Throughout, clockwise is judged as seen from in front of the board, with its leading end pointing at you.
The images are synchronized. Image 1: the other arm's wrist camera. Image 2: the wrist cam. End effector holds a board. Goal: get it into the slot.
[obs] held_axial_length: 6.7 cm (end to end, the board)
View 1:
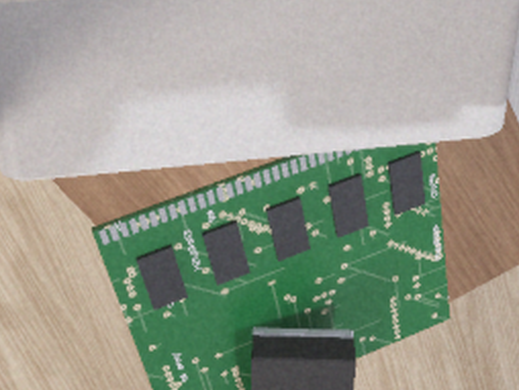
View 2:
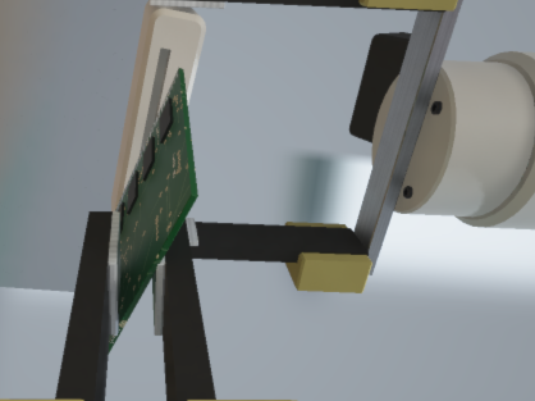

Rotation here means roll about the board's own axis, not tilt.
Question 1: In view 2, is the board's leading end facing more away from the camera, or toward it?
away

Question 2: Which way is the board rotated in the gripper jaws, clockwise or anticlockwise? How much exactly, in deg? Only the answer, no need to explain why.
20° anticlockwise

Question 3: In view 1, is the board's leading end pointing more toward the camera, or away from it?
toward
